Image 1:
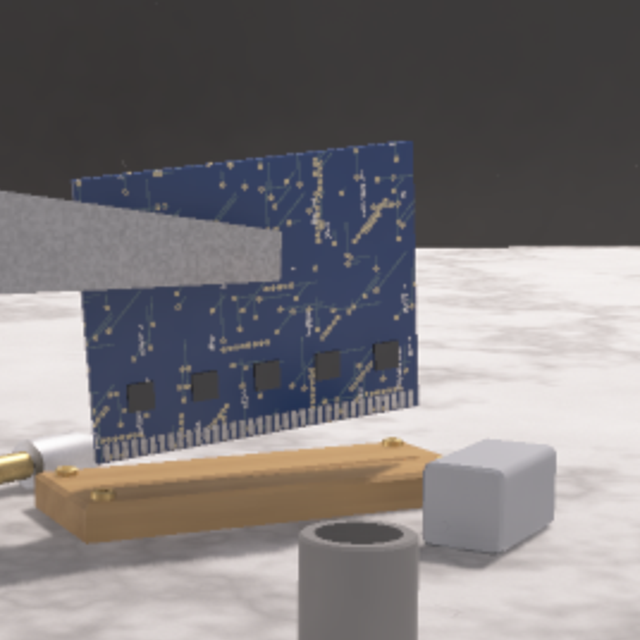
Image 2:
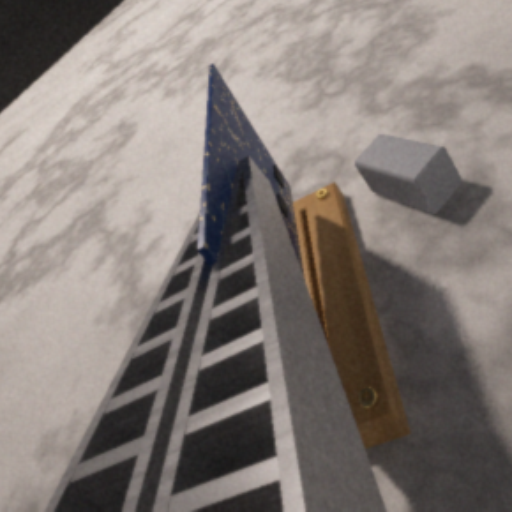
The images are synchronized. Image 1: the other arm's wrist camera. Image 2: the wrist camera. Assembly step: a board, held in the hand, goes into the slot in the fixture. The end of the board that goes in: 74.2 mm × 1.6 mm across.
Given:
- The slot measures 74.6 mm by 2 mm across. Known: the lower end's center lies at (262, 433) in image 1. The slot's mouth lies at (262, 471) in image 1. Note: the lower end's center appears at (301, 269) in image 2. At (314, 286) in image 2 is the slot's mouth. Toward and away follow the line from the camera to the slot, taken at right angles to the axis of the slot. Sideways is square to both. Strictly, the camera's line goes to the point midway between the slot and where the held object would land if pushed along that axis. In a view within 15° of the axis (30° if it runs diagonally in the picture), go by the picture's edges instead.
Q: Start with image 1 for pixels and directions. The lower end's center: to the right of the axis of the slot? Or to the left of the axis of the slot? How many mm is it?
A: Left, 0.1 mm
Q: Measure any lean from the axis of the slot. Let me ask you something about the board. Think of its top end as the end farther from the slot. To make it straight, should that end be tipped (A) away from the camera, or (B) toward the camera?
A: A
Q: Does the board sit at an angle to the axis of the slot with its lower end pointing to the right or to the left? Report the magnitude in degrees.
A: Right, 3.0 degrees
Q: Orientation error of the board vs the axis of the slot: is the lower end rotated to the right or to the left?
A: Right
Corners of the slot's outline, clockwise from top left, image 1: (100, 486), (409, 457), (413, 458), (103, 487)
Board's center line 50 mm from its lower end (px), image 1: (250, 198)
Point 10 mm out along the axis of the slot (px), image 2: (298, 265)
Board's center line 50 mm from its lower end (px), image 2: (222, 155)
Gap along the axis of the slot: 8.2 mm
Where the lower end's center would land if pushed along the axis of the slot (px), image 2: (314, 286)
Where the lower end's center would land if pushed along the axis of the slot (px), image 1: (262, 471)
